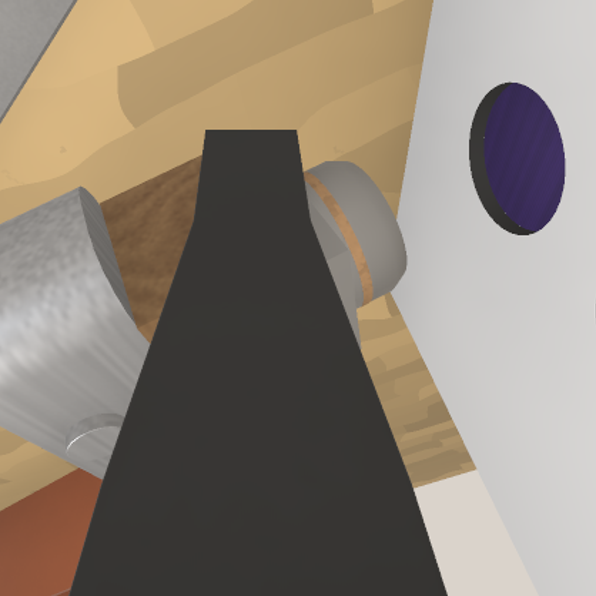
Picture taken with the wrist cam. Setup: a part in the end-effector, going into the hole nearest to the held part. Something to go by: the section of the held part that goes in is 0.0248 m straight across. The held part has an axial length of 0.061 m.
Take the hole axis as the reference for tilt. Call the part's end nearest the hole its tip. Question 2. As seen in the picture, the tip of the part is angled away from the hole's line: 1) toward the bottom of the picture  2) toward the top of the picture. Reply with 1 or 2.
2

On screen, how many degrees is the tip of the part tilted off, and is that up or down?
14°, up

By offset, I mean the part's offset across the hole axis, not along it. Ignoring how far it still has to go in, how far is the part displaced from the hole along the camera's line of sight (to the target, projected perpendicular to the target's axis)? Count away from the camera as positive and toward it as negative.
+3 mm

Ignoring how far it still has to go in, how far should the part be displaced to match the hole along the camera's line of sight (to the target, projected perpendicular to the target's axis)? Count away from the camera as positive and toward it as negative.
-3 mm

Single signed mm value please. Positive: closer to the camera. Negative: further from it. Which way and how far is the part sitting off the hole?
-3

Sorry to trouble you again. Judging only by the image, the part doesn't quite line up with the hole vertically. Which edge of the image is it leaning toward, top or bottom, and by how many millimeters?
Bottom, 5 mm

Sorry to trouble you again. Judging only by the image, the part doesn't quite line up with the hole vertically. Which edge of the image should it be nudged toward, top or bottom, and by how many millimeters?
Top, 5 mm

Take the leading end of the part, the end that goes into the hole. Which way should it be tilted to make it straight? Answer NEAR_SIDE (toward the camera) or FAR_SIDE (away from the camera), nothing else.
NEAR_SIDE
